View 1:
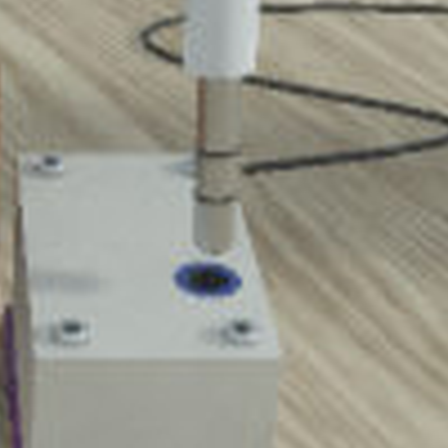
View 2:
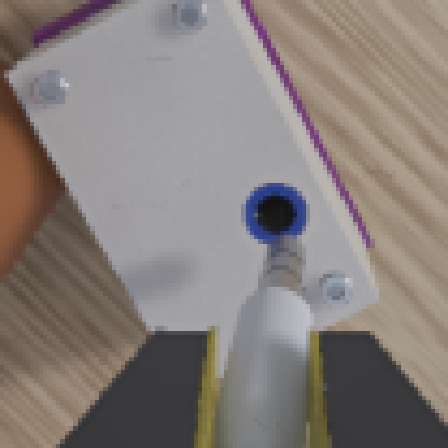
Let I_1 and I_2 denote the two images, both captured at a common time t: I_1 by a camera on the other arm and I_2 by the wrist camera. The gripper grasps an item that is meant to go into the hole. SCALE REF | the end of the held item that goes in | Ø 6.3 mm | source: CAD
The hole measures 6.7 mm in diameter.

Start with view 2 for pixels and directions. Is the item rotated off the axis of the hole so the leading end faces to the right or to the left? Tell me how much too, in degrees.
Right, 4°

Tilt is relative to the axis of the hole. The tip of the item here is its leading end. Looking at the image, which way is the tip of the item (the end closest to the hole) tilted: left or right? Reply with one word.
right

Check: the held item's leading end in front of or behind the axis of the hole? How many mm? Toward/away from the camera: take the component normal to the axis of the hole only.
Behind, 3.7 mm
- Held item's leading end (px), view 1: x=213, y=247
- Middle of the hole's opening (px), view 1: x=207, y=279
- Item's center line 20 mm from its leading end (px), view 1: x=217, y=127
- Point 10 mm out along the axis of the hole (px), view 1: x=213, y=224
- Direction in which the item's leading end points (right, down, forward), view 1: [0.05, 0.85, 0.53]
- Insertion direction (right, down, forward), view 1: [-0.01, 0.83, 0.55]
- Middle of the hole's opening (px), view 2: x=275, y=214
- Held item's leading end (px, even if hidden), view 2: x=285, y=251
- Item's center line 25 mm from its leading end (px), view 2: x=277, y=309
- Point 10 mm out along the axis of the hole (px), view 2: x=276, y=232
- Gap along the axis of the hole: 8.3 mm
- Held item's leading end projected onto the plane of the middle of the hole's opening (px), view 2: x=284, y=235
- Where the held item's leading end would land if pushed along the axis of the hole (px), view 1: x=208, y=293
